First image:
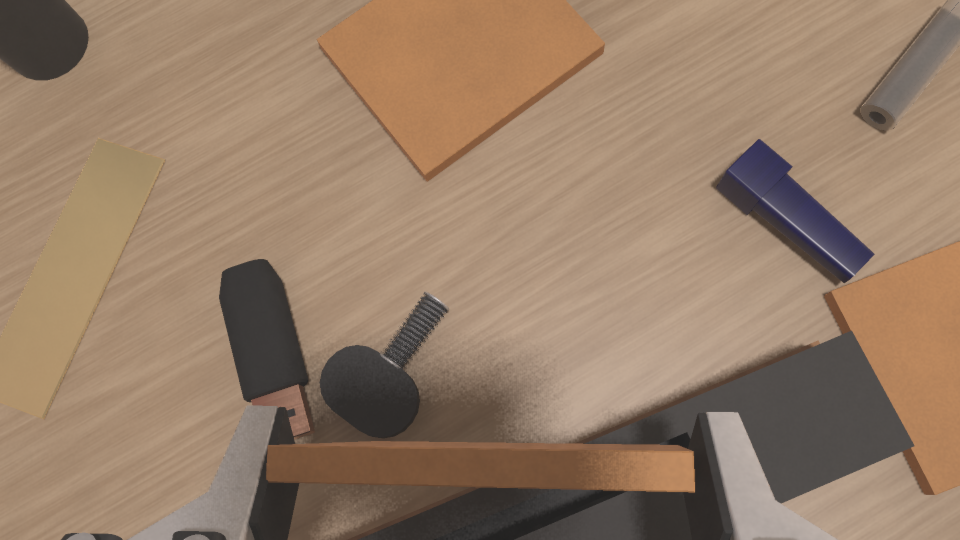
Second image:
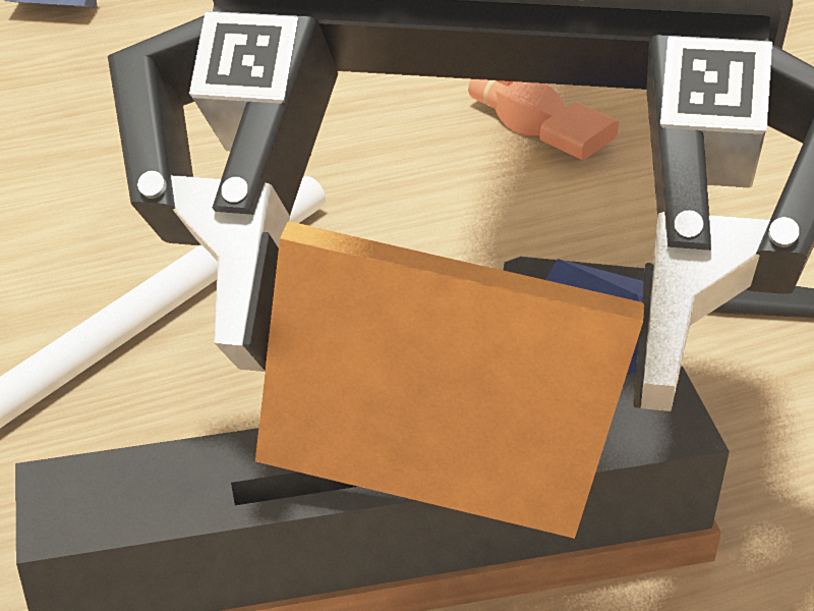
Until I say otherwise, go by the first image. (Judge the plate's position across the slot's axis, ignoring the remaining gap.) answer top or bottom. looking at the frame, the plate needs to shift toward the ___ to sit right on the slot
bottom
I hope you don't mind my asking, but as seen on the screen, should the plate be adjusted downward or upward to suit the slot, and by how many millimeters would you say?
Downward, 9.3 mm
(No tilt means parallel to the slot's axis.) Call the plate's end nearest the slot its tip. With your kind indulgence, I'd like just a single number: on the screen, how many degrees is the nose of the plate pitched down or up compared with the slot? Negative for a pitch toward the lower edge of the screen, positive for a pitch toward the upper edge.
+3.6°
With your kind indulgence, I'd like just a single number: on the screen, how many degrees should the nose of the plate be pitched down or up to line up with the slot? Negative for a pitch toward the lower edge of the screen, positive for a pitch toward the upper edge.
-3.6°
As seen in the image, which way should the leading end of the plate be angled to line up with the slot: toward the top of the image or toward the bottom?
bottom
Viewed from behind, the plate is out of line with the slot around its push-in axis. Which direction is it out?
Clockwise
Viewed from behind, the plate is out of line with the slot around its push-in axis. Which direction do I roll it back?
Counterclockwise
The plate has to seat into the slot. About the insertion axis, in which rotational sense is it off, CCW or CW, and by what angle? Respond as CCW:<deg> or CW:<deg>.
CW:23.3
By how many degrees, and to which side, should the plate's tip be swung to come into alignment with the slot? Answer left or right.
7.2 degrees, left
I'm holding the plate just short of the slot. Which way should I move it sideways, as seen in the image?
Right.
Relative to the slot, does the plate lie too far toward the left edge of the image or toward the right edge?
It lies too far toward the left edge.
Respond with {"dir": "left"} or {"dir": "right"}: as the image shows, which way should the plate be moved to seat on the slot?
{"dir": "right"}
